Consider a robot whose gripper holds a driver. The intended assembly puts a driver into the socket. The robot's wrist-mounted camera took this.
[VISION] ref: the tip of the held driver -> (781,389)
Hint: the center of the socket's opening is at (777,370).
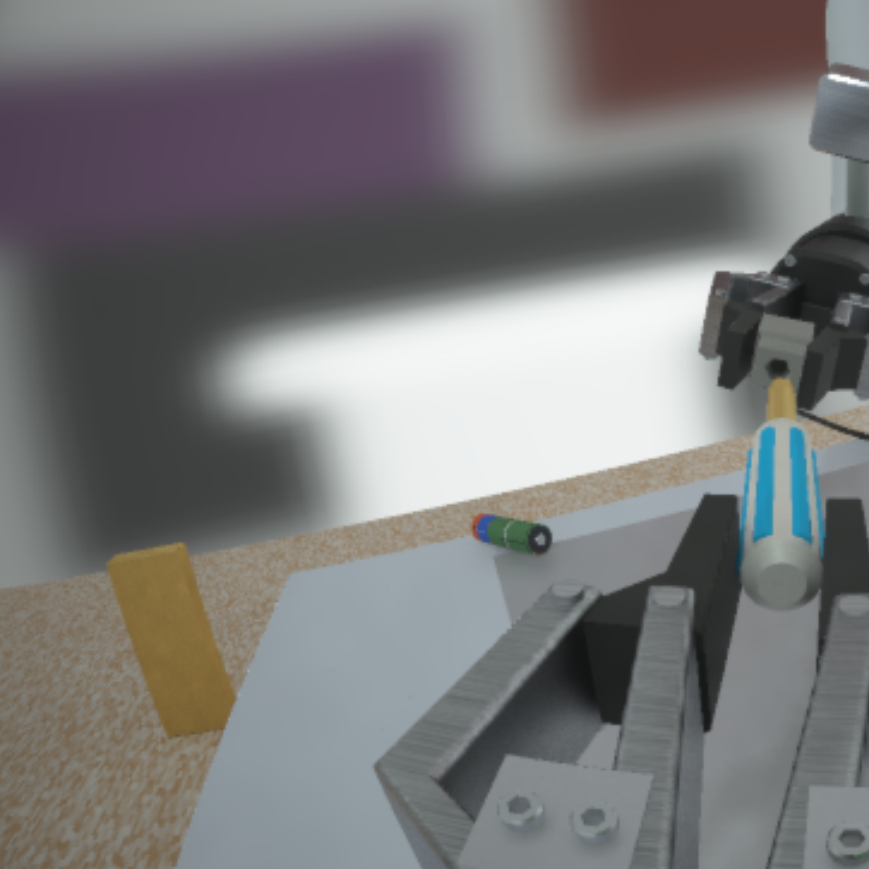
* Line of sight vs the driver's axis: 16°
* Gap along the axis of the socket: 26 mm
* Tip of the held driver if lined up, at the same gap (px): (771,397)
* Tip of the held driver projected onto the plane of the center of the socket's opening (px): (787,362)

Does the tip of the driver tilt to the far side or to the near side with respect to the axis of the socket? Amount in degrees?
4° to the far side

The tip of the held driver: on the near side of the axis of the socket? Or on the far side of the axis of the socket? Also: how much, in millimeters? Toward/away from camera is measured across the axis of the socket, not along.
3 mm to the near side

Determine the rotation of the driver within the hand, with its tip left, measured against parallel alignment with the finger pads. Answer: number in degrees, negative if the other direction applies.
+5

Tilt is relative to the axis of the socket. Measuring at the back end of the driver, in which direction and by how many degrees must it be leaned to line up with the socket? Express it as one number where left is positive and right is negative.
+3°
